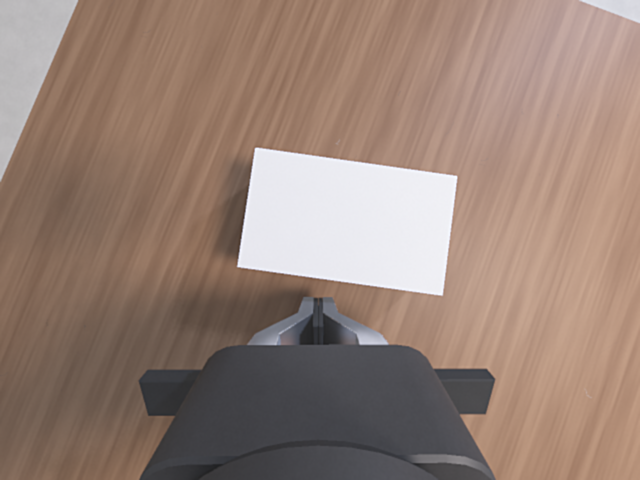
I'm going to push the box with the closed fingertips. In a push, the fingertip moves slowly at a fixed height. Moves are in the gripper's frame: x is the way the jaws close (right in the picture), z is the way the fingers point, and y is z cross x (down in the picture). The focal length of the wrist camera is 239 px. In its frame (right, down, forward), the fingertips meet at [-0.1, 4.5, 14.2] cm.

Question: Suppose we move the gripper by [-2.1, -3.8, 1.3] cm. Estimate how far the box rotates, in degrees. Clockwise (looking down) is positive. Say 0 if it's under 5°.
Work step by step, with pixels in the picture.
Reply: The push goes from [318, 315] to [283, 247].
In the picture, it goes mostly up.
The center of mass is at [344, 224].
The push's line passes left of the center of mass.
Pushing up, left of the center of mass, turns it clockwise.
Answer: 23

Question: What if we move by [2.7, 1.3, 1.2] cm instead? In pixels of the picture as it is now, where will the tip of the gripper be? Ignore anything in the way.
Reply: [358, 320]

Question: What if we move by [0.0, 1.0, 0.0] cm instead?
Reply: [318, 329]

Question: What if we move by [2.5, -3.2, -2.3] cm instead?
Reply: [371, 284]
